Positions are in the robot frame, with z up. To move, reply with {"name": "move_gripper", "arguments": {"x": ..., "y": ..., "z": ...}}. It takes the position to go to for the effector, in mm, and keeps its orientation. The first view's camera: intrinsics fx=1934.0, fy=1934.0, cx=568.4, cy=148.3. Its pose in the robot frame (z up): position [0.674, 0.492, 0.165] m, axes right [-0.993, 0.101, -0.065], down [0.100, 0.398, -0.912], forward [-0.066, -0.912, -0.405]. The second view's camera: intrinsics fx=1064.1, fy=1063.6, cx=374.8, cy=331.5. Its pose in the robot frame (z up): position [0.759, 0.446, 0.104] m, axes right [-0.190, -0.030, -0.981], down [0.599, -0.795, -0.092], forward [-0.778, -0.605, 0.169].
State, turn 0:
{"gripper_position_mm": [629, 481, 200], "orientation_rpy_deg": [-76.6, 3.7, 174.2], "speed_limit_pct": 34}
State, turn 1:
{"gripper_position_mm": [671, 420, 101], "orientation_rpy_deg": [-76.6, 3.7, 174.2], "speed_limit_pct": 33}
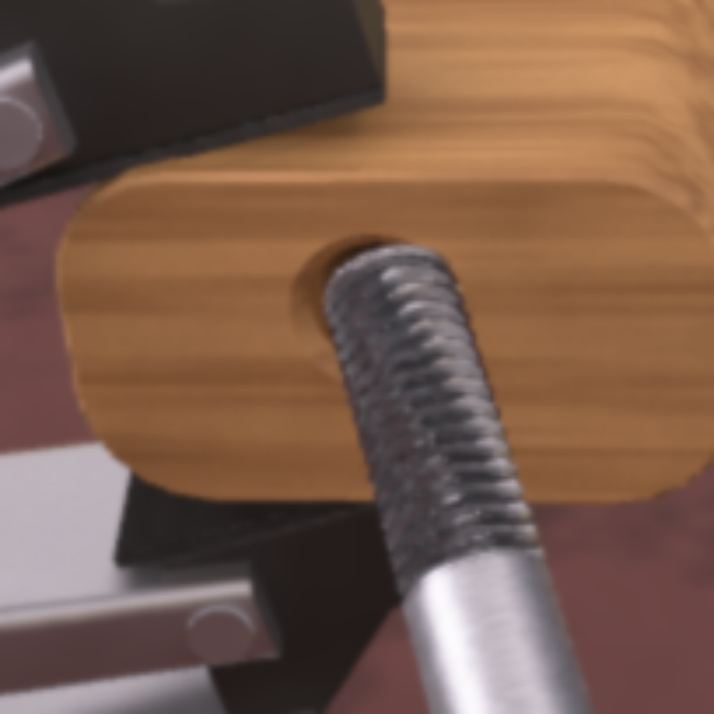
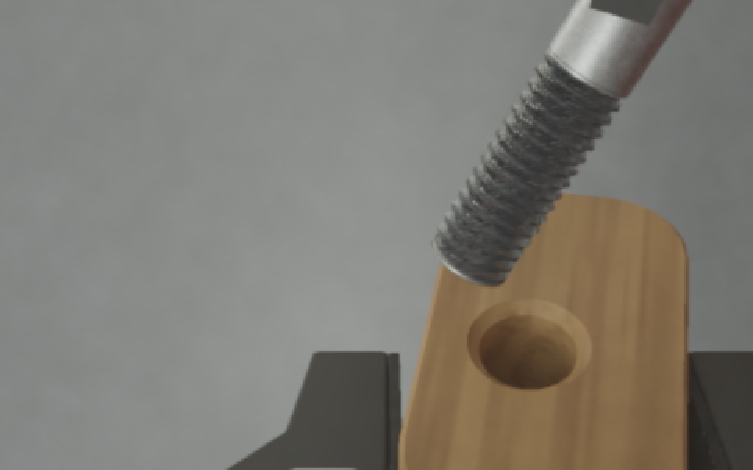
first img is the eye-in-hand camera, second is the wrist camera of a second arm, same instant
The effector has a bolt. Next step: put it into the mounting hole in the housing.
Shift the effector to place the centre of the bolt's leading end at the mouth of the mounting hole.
{"name": "move_gripper", "arguments": {"x": 672, "y": 412, "z": 95}}
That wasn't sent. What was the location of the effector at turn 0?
[629, 481, 200]
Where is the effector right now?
[671, 420, 101]
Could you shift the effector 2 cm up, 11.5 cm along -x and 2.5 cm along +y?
{"name": "move_gripper", "arguments": {"x": 556, "y": 445, "z": 121}}
